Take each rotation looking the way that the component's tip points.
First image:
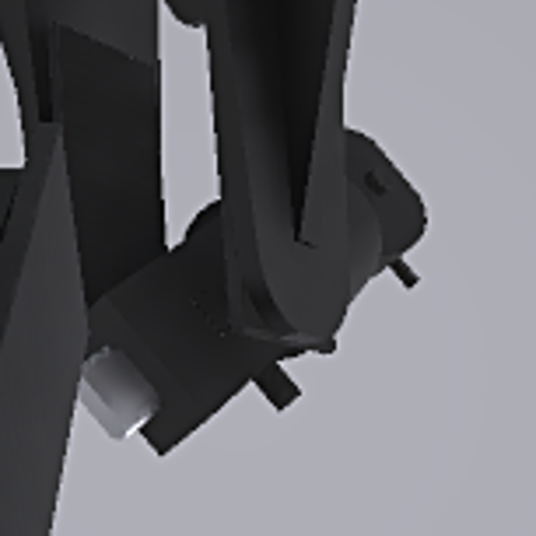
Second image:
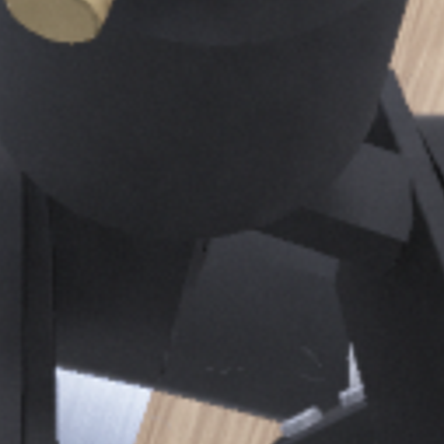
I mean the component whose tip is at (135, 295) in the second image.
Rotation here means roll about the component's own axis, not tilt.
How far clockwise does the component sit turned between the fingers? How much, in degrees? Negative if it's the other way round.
22
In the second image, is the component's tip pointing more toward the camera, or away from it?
away
